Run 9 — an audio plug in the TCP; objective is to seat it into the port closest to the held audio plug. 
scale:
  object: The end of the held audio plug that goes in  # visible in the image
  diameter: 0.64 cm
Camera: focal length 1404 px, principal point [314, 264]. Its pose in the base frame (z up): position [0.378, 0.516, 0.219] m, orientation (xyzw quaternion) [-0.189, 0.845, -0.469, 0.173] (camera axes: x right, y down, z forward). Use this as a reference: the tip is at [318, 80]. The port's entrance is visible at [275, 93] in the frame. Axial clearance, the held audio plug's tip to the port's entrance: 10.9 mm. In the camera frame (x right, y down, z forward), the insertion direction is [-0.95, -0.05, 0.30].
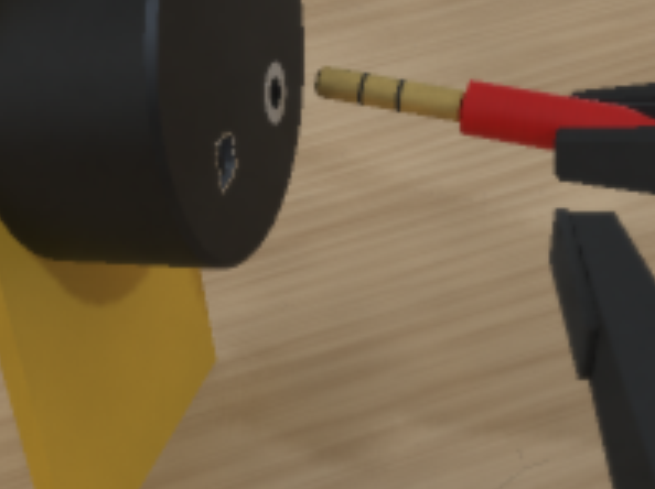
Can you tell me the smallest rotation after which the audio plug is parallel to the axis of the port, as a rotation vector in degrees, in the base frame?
[-2, 10, 0]

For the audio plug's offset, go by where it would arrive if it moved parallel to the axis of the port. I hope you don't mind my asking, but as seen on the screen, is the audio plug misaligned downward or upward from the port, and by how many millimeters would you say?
Upward, 2.5 mm

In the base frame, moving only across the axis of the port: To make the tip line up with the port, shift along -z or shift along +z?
-z

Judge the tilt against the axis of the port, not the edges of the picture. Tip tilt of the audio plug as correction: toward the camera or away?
As correction, the tip should be tilted 4° away from the camera.

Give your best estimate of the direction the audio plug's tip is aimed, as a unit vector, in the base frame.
[0.96, 0.21, 0.17]

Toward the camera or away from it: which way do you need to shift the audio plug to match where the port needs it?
Away

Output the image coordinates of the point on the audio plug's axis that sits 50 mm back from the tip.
[568, 125]

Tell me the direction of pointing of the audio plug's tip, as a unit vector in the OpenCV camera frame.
[-0.96, -0.20, 0.21]

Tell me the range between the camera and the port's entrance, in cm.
29.0 cm

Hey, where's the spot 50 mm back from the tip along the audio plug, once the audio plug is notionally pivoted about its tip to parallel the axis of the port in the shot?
[571, 83]

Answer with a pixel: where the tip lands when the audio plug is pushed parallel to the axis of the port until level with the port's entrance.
[266, 80]
